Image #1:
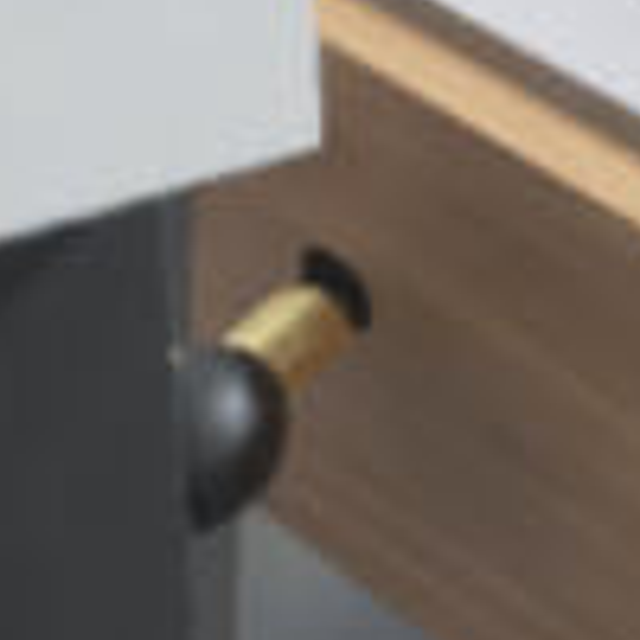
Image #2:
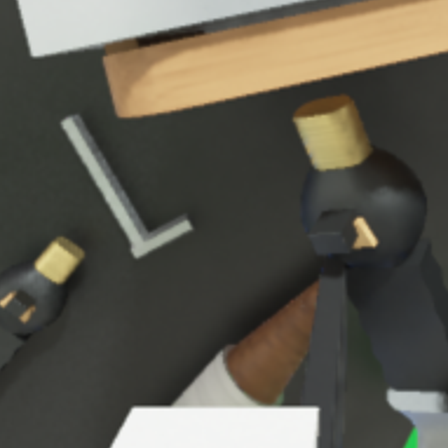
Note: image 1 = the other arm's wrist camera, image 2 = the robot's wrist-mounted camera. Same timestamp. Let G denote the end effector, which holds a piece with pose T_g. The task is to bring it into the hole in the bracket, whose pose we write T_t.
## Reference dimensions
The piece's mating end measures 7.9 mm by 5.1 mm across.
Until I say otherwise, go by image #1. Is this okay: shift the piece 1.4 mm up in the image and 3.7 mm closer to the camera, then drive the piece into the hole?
Not yet. That move goes the wrong way. Tilt the piece's back end 16° up in the image, pivoting on its tip. Roll it 29° clockwise, as seen from its back end. Move the piece 1.4 mm up in the image and 3.7 mm farther from the camera. Then slide it straight in.
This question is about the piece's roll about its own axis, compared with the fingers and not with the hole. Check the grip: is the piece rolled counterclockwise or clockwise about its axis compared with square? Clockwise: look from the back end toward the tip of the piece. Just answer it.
counterclockwise
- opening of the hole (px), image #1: (335, 289)
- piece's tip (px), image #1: (314, 318)
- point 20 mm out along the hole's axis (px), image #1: (112, 380)
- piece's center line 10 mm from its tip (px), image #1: (219, 401)
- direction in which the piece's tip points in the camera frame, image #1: [0.69, -0.59, 0.42]
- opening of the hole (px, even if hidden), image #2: (283, 71)
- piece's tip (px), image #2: (321, 106)
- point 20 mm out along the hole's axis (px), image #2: (318, 227)
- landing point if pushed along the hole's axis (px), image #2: (312, 65)
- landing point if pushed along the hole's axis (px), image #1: (369, 295)
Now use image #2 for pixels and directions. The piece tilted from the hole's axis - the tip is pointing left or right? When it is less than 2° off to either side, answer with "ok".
left
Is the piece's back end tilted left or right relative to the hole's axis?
right
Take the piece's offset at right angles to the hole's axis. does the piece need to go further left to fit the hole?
yes
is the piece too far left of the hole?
no
